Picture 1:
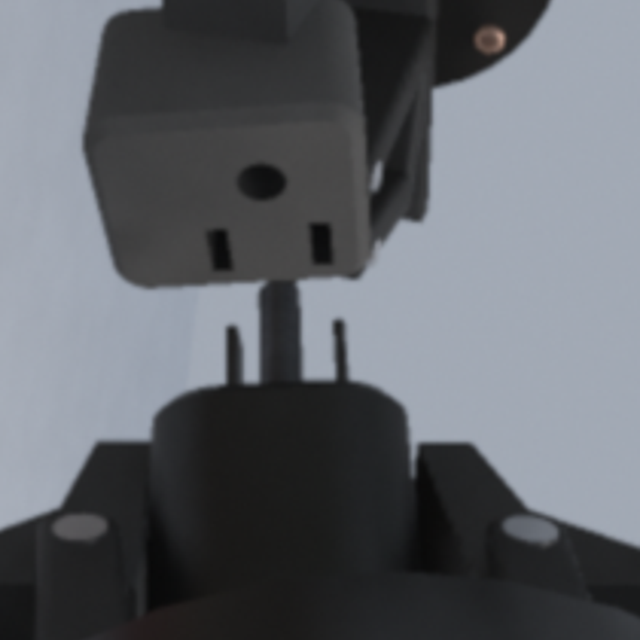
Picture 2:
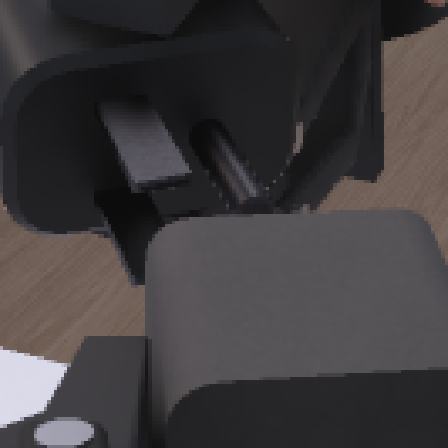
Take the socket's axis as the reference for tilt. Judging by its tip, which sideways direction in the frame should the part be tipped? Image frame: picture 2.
Left
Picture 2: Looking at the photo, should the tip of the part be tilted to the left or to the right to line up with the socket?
To the left.
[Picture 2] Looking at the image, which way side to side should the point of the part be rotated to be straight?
Left
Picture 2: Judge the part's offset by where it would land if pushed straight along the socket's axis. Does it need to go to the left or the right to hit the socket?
right
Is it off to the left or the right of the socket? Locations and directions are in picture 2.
left
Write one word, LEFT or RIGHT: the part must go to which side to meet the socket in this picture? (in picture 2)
RIGHT
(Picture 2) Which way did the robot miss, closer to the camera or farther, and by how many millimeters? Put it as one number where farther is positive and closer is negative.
-2.6 mm
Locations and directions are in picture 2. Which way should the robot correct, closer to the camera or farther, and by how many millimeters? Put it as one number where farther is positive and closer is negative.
+2.6 mm
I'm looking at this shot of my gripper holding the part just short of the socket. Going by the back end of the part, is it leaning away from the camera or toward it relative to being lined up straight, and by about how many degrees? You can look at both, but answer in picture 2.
Toward the camera, 3°
